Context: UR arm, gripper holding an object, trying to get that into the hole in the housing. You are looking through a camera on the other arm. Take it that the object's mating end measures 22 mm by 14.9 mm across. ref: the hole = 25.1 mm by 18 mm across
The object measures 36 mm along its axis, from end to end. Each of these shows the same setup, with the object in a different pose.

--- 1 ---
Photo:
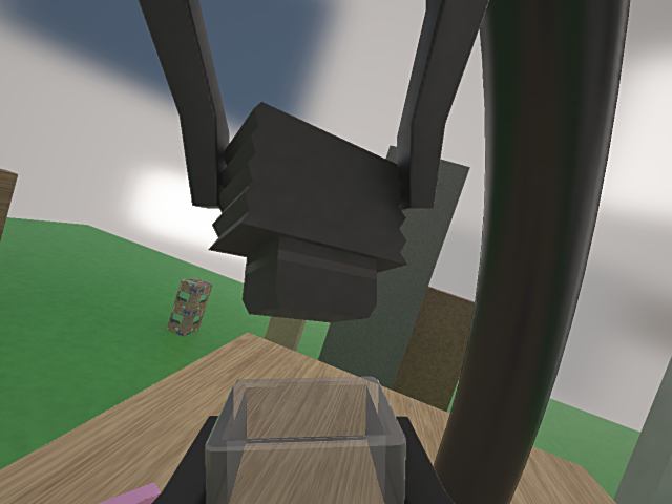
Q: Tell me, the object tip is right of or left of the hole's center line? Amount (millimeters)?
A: Right, 0.2 mm
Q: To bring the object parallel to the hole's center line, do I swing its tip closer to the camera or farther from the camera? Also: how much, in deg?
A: Farther, 22°
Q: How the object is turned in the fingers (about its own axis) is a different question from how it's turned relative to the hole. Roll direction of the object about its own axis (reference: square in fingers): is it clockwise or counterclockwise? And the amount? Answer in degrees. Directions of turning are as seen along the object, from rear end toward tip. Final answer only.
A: Counterclockwise, 31°
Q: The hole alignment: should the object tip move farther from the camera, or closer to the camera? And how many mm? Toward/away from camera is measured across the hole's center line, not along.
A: Closer, 5.1 mm
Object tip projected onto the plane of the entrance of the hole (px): (308, 391)

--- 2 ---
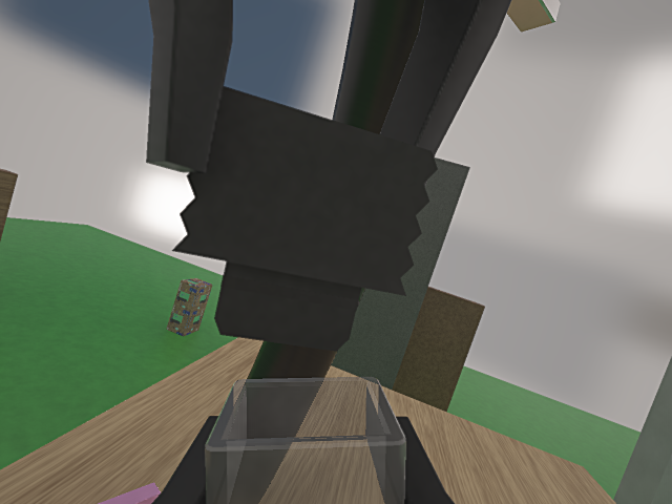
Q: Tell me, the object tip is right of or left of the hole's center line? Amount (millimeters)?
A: Left, 5.4 mm
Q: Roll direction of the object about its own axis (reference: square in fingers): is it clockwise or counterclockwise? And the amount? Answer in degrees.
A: Clockwise, 26°
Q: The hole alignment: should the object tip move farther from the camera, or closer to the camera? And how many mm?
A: Closer, 1.0 mm
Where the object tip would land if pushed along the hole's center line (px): (277, 403)

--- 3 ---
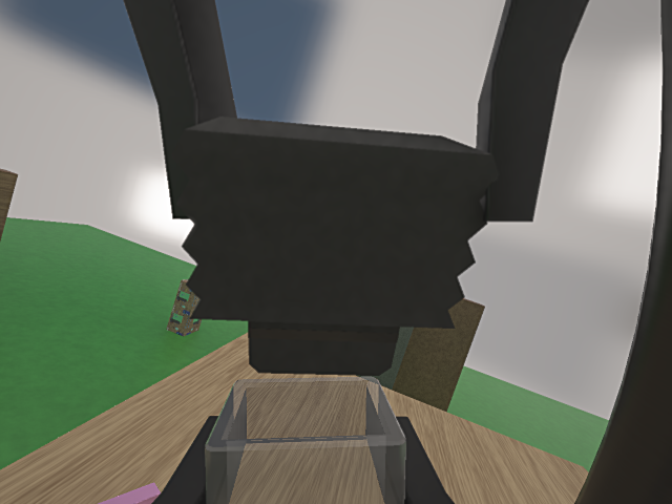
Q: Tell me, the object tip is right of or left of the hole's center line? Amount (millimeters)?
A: Right, 2.0 mm
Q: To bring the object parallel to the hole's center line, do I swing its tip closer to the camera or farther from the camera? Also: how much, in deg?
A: Closer, 22°
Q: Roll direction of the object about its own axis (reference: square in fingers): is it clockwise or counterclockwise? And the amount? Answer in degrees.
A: Counterclockwise, 18°
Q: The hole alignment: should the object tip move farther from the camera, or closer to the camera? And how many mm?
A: Farther, 1.4 mm
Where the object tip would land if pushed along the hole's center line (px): (318, 408)

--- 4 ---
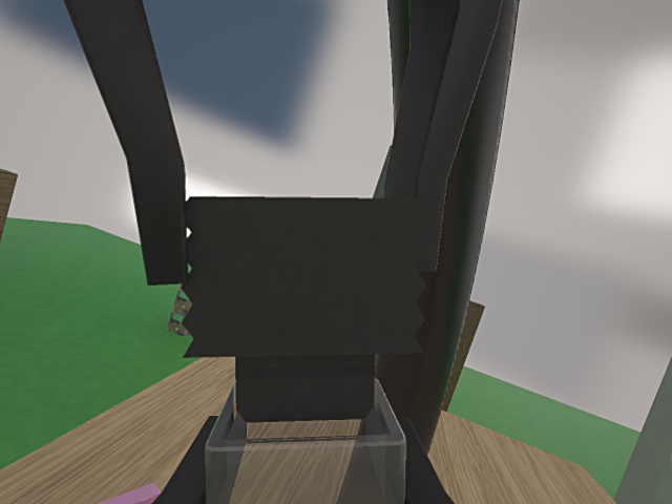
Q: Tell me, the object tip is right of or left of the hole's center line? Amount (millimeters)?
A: Left, 0.2 mm
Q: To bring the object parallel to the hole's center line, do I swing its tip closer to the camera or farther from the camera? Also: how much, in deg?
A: 0°
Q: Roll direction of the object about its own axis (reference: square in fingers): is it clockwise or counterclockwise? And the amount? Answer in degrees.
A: Clockwise, 18°
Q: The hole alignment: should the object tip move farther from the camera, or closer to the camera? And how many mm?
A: Farther, 0.4 mm
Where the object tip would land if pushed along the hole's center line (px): (305, 406)

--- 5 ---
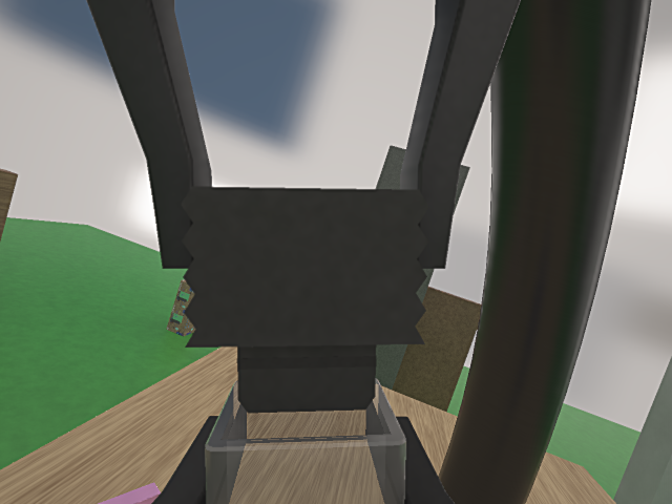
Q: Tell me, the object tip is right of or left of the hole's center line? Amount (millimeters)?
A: 0.0 mm
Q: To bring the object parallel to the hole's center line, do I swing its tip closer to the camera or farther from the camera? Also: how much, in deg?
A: 0°
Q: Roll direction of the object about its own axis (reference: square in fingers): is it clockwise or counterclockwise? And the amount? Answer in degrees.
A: 0°
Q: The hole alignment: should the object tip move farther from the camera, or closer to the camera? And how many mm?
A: 0.0 mm
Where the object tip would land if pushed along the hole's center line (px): (307, 405)

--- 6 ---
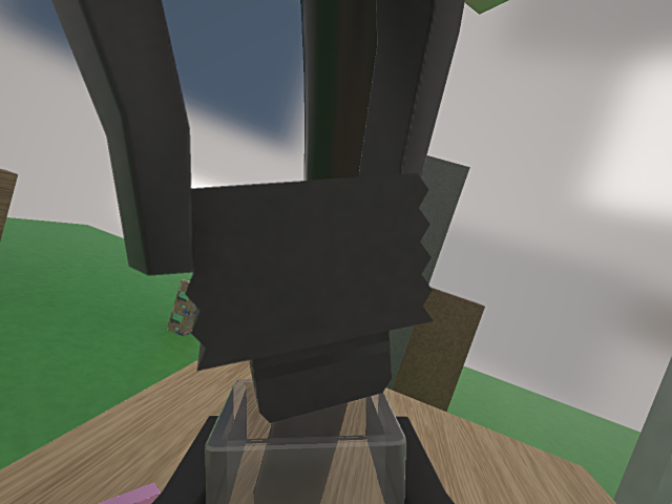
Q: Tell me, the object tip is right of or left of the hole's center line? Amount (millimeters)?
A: Right, 1.9 mm
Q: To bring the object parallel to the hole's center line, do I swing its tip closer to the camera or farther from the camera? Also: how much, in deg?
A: Closer, 4°
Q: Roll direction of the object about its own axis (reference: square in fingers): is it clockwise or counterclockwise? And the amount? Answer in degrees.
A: Clockwise, 22°
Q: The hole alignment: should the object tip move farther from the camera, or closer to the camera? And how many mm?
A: Farther, 1.0 mm
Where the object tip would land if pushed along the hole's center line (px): (317, 407)

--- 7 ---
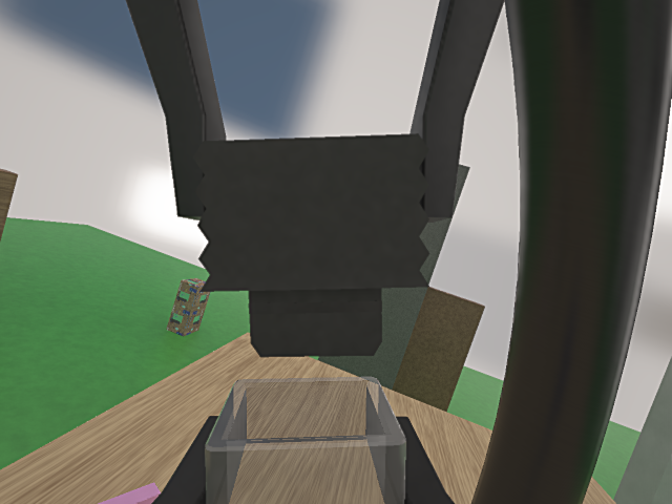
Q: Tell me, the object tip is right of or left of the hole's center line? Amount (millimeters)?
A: Right, 2.1 mm
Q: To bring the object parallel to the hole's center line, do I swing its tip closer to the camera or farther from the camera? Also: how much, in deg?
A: Farther, 1°
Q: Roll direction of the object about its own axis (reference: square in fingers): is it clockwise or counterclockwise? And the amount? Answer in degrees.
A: Clockwise, 1°
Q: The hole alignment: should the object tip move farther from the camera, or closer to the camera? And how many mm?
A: Closer, 2.6 mm
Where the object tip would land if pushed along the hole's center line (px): (318, 397)

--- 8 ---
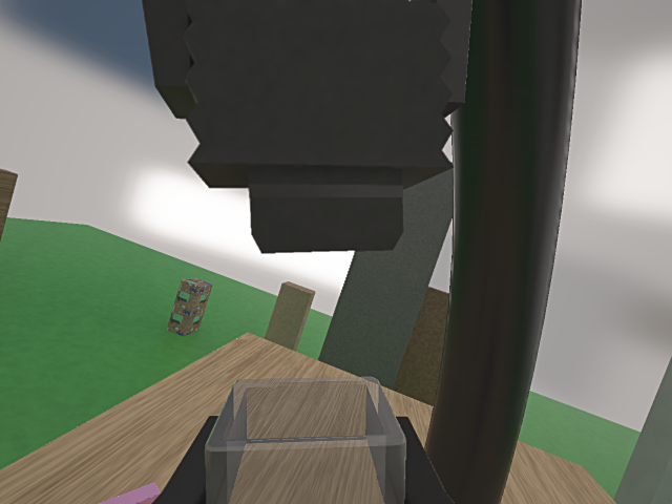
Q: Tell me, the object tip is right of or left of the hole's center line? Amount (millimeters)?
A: Right, 2.4 mm
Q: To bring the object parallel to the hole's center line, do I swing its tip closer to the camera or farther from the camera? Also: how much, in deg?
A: Farther, 4°
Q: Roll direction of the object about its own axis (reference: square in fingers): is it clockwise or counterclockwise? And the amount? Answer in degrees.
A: 0°
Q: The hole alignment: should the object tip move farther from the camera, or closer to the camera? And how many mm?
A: Farther, 5.0 mm
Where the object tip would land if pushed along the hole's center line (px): (320, 420)
